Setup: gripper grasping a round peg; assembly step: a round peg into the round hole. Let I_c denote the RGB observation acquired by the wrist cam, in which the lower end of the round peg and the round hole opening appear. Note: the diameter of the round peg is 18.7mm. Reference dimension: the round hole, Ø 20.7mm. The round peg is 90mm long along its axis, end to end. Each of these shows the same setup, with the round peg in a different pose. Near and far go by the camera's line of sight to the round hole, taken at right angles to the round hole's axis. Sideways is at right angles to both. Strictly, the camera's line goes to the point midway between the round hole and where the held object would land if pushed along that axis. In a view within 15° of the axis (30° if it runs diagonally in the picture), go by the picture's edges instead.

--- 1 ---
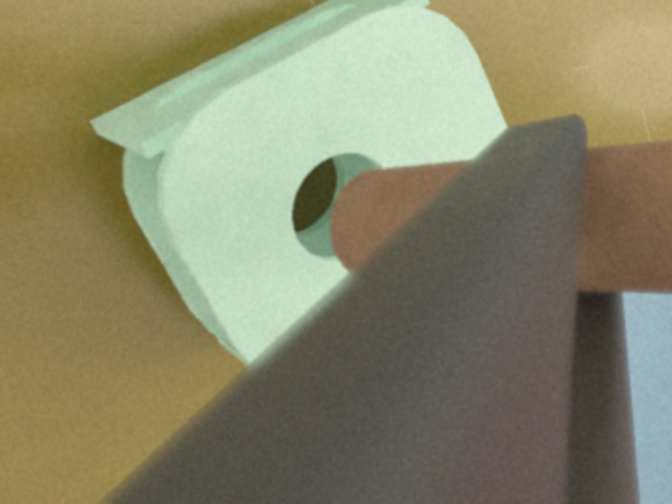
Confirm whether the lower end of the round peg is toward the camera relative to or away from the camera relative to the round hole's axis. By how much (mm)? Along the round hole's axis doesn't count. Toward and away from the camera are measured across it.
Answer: toward, 4 mm
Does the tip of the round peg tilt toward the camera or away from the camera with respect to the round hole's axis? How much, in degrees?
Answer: toward, 1°
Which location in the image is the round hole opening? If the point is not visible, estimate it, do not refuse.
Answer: (344, 206)
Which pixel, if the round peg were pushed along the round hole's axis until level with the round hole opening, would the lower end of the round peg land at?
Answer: (324, 204)

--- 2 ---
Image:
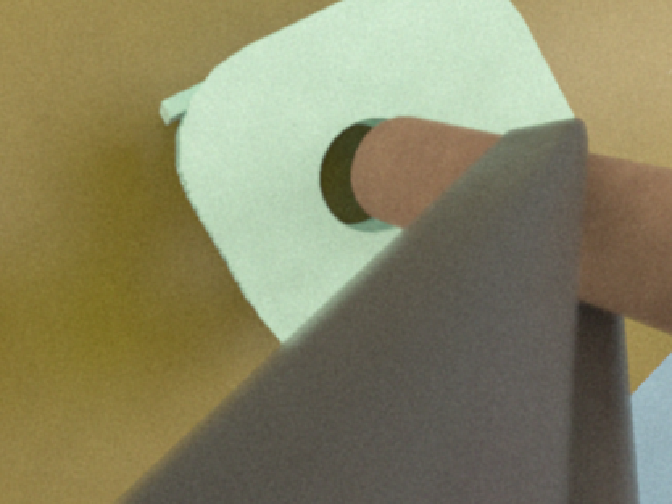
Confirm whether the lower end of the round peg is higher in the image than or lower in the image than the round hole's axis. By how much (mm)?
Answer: higher, 1 mm
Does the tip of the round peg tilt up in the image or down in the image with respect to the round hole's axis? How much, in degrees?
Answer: up, 8°
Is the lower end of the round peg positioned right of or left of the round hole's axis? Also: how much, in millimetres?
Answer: right, 2 mm
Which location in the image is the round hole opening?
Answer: (378, 174)
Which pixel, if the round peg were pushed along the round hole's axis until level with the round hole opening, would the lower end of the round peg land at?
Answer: (389, 167)

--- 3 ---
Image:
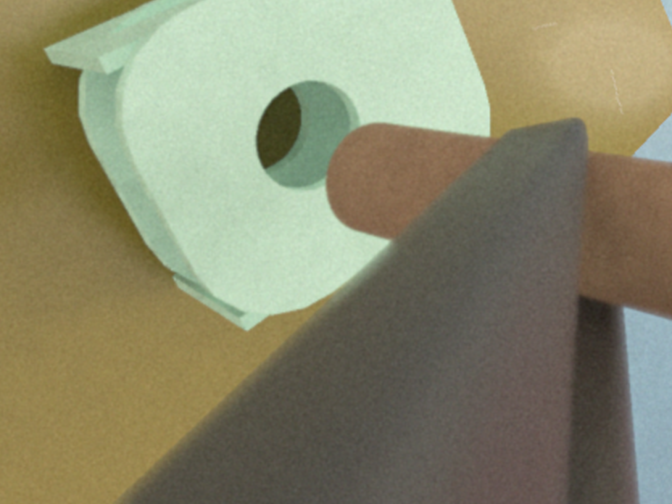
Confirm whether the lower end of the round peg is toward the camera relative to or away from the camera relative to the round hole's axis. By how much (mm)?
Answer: away, 3 mm
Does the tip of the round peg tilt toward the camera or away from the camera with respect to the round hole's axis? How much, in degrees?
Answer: toward, 4°
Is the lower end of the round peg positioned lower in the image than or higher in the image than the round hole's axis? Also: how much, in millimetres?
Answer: lower, 4 mm
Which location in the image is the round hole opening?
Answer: (310, 135)
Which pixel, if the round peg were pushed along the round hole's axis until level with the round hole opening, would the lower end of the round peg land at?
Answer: (315, 160)

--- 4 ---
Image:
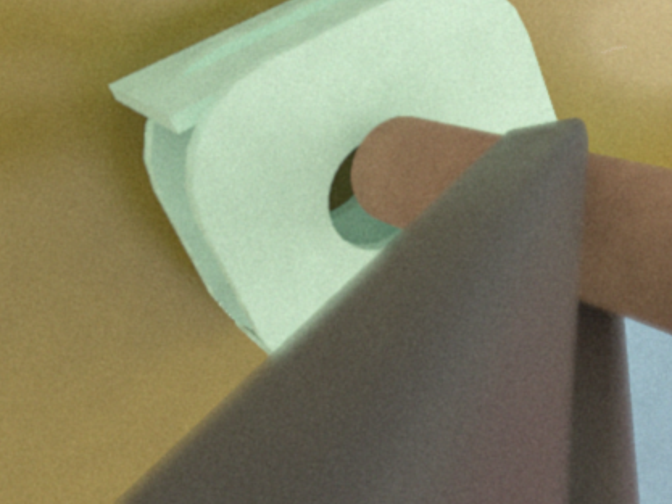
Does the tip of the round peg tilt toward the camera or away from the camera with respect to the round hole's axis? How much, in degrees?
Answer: away, 2°
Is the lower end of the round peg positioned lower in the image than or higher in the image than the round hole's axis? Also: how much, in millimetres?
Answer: higher, 5 mm
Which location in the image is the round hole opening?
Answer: (383, 192)
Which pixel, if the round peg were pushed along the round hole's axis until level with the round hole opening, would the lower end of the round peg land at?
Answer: (393, 166)

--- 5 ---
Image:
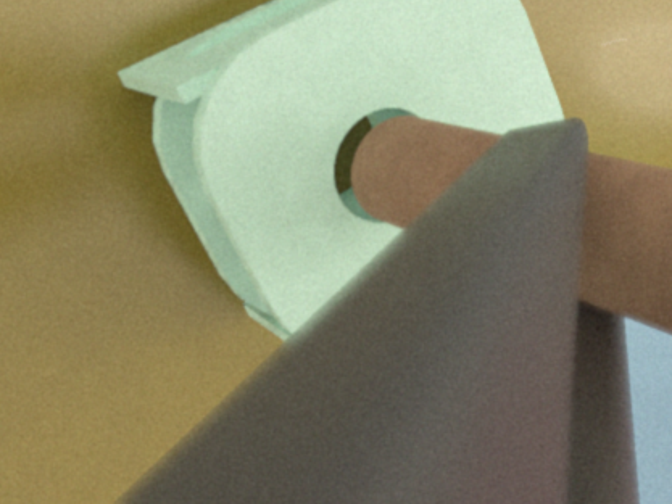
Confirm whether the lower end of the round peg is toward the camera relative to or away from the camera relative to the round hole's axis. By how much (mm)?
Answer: 0 mm
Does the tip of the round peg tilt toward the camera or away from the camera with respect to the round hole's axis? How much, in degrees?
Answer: 0°
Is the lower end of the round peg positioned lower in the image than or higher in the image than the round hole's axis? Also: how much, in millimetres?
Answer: 0 mm
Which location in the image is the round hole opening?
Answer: (388, 165)
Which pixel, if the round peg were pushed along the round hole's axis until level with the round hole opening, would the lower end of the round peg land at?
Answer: (388, 165)

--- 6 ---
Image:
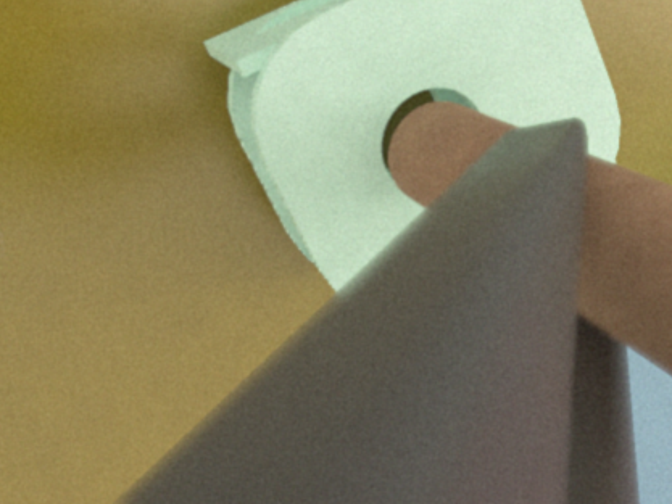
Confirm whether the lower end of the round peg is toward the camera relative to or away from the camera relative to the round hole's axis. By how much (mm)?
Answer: toward, 1 mm
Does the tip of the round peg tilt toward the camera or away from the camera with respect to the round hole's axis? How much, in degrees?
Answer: 0°
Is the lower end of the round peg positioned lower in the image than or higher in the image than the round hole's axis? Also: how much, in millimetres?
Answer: lower, 1 mm
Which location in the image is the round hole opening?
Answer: (435, 141)
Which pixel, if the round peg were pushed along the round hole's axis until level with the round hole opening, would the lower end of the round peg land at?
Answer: (425, 145)

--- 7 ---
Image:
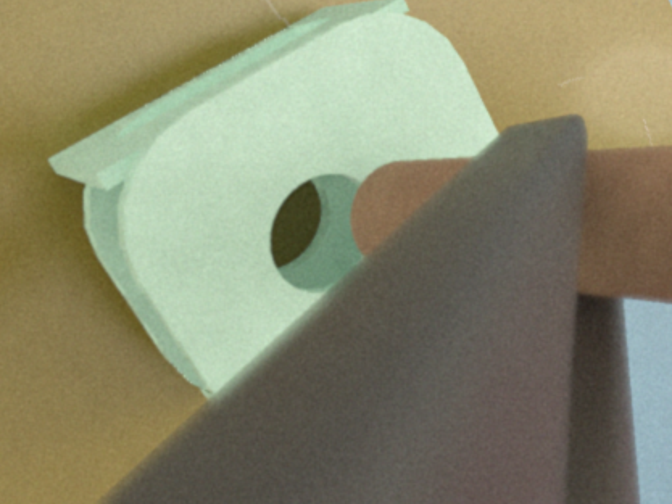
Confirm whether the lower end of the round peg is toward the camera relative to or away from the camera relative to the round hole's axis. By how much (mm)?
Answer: away, 7 mm
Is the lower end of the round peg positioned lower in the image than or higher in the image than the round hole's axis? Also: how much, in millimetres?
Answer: higher, 6 mm
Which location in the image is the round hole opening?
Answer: (328, 232)
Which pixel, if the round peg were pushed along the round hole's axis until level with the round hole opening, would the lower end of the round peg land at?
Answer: (373, 209)

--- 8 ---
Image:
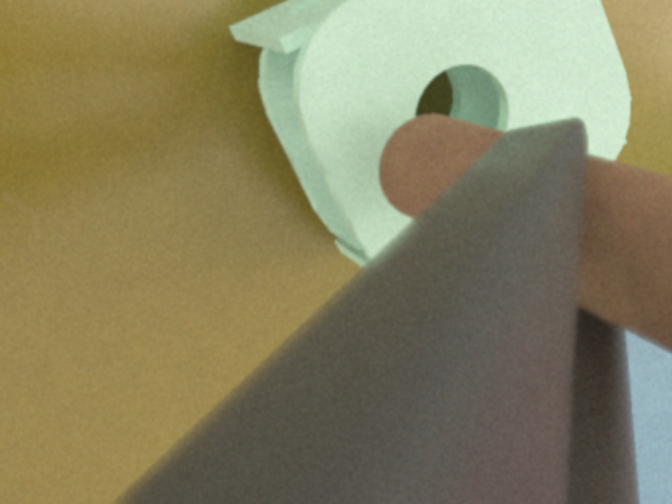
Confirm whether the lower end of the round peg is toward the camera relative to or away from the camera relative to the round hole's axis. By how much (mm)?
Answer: toward, 9 mm
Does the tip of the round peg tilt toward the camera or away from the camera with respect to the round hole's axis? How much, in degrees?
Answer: away, 2°
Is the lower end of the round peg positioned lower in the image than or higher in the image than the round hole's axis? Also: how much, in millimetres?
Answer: lower, 11 mm
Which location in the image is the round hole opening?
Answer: (463, 116)
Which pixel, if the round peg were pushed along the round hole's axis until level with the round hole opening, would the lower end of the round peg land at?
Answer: (404, 156)
